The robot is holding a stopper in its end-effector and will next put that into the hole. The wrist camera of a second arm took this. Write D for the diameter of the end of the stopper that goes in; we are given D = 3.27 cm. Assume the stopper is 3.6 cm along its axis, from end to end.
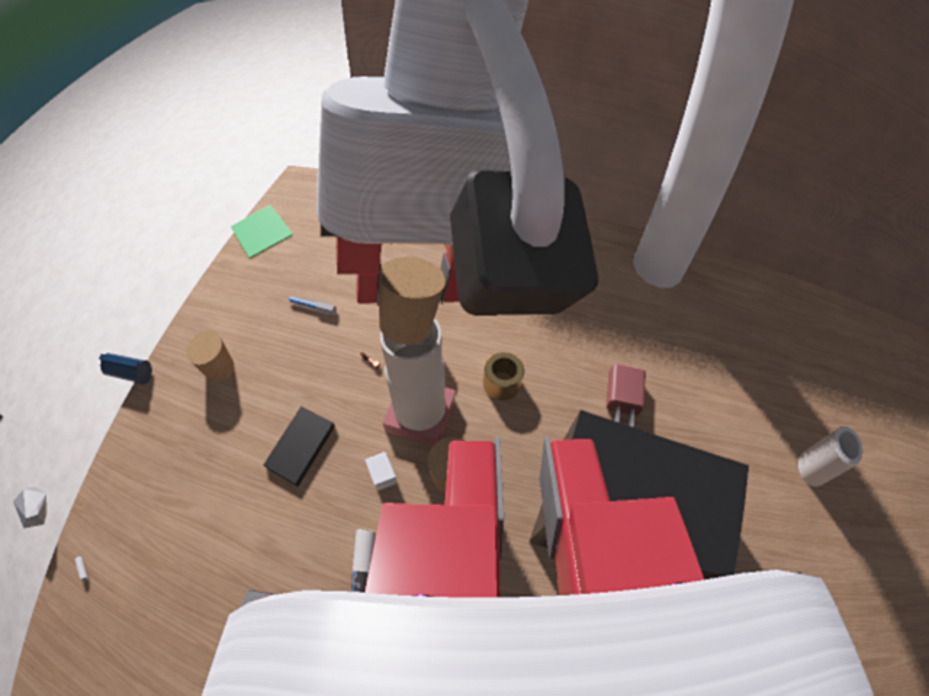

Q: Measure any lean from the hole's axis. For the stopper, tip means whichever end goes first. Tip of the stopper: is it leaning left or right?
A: Left.
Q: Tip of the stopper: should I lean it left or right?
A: Right.
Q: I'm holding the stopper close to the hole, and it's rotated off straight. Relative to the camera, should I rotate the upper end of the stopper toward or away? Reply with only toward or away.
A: toward
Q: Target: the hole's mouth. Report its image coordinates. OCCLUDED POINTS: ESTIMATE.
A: (410, 334)
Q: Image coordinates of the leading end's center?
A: (404, 325)
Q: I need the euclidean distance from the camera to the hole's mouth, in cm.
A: 27.8 cm
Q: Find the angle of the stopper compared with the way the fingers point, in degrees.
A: 0
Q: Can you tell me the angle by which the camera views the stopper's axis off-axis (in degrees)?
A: 46
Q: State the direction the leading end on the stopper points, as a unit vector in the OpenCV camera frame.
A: [-0.19, 0.68, 0.70]
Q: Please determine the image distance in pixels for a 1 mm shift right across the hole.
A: 1.7
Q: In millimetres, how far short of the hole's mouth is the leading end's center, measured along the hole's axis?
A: 10.6 mm
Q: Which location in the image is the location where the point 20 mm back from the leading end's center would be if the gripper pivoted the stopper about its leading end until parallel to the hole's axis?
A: (402, 304)
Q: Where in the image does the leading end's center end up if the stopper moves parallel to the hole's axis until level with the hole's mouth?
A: (406, 336)
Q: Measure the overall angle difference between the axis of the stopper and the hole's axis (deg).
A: 14
